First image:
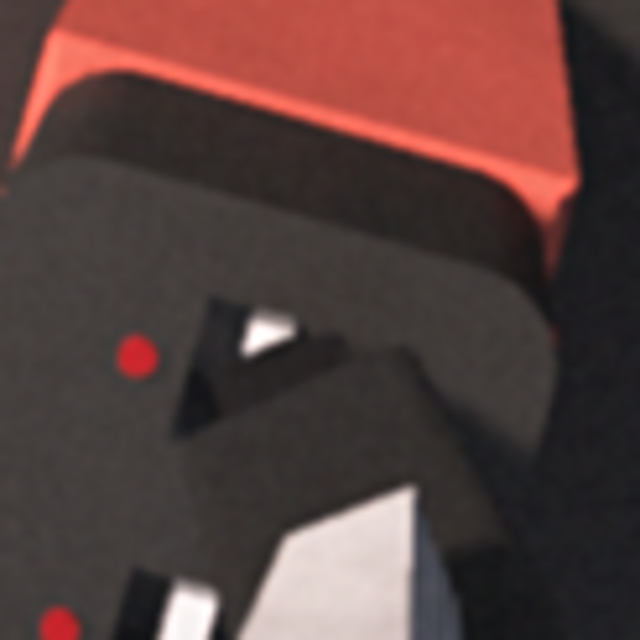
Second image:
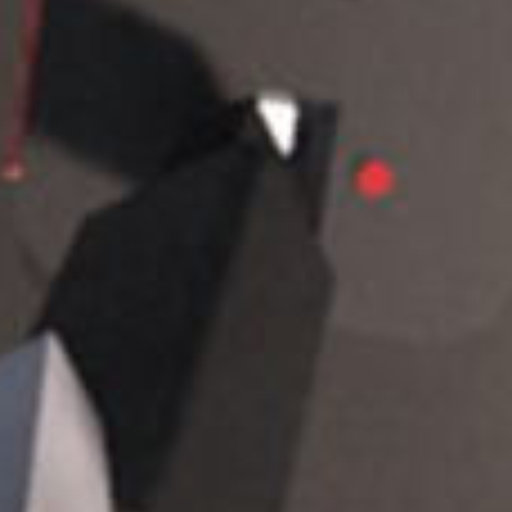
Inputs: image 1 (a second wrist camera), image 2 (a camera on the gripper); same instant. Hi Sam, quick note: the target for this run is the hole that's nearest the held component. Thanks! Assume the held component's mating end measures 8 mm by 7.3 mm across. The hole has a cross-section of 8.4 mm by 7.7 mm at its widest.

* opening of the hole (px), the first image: (255, 389)
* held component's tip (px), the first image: (297, 409)
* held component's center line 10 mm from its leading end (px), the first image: (322, 469)
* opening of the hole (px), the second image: (270, 160)
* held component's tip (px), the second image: (233, 174)
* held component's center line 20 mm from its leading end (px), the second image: (186, 314)
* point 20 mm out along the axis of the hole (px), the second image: (289, 274)
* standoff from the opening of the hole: 2.6 mm
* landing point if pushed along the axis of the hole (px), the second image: (232, 161)
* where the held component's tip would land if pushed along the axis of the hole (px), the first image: (299, 393)
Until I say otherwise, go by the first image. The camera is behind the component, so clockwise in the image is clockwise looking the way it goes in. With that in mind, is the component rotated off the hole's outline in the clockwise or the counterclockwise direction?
It's rotated off in the counterclockwise direction.
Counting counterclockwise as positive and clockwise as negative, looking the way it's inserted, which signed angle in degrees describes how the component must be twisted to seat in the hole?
-37°
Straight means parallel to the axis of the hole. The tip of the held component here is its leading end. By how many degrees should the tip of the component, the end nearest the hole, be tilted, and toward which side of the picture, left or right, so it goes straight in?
9° to the right
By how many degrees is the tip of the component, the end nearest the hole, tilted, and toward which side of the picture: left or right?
9° to the left
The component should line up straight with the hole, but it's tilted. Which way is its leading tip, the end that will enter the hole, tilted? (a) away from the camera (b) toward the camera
a
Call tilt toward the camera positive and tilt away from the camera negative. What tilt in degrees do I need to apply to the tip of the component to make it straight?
+4°
